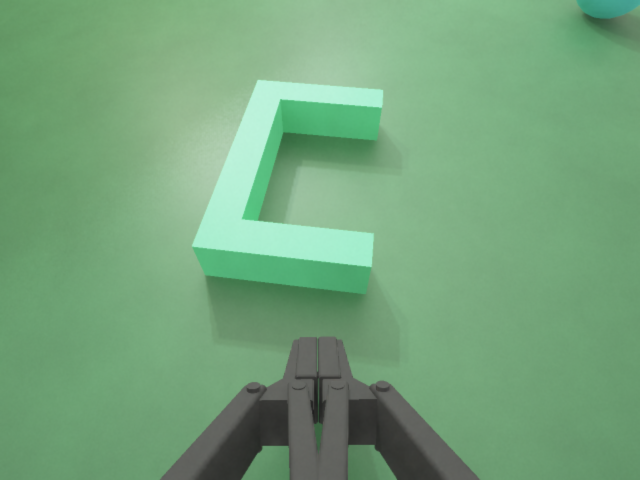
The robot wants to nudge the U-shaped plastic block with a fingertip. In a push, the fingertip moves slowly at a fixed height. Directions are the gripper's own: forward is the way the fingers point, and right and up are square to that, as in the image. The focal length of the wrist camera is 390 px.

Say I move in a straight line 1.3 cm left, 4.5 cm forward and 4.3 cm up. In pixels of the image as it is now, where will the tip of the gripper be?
(293, 243)

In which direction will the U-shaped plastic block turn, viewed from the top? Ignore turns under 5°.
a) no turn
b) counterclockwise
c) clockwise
a
